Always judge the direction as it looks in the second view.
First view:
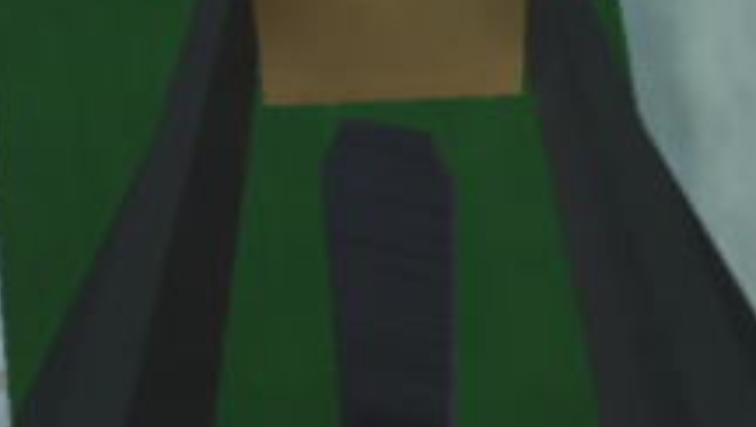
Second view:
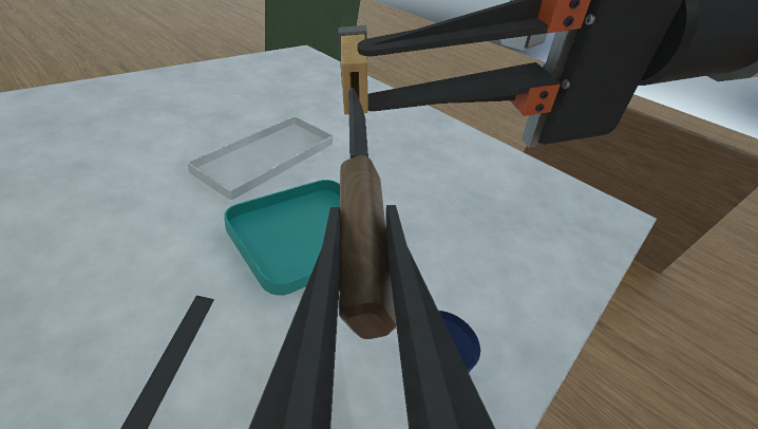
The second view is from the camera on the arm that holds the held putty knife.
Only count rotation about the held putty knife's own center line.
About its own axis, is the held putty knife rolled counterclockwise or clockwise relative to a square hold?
Counterclockwise

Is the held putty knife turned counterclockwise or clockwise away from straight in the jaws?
Counterclockwise

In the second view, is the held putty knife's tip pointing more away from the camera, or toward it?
Away
